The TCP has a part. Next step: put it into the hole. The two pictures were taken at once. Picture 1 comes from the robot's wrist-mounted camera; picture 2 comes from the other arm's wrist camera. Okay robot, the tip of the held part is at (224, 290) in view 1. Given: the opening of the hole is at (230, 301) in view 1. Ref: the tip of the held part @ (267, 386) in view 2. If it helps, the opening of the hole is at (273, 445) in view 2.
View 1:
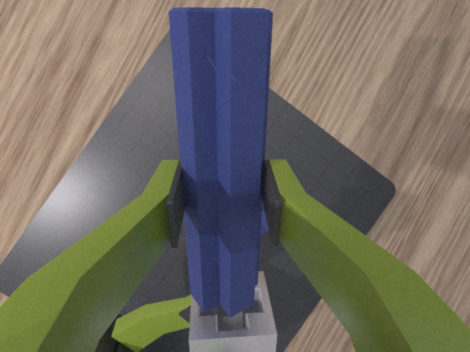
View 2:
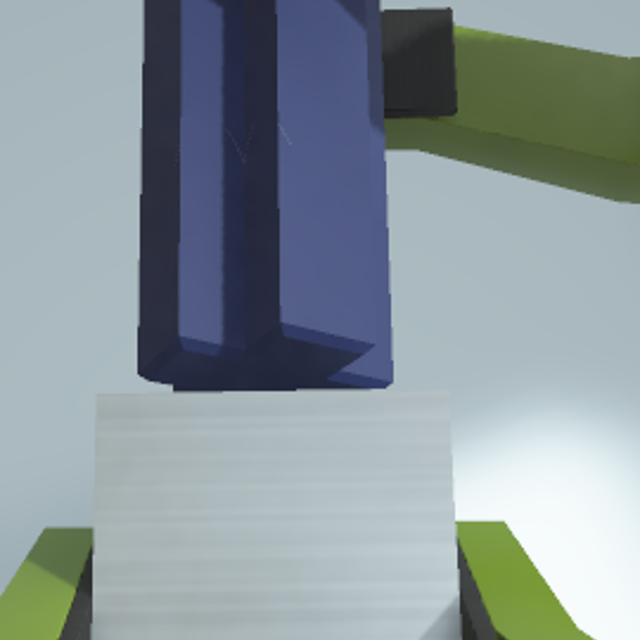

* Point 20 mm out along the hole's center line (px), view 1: (230, 274)
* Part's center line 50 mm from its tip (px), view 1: (224, 213)
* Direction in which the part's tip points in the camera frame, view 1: [-0.01, 0.89, 0.45]
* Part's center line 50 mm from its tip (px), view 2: (264, 76)
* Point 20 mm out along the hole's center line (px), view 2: (271, 315)
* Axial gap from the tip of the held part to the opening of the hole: 7.8 mm
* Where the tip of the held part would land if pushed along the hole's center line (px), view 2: (268, 438)
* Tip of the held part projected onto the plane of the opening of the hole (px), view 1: (224, 300)
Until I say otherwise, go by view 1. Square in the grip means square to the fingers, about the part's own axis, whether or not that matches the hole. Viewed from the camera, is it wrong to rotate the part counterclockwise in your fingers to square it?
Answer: Yes
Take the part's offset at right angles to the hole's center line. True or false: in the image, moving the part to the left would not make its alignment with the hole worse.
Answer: False
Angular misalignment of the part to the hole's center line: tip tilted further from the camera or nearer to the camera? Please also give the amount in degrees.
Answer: 0°
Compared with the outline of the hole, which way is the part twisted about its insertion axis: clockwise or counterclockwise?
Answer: It's twisted counterclockwise.
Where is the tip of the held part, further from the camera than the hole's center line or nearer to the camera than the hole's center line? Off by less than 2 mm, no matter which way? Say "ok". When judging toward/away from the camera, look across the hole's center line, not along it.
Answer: ok
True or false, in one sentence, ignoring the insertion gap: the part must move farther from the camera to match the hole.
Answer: False, it must not move farther from the camera.
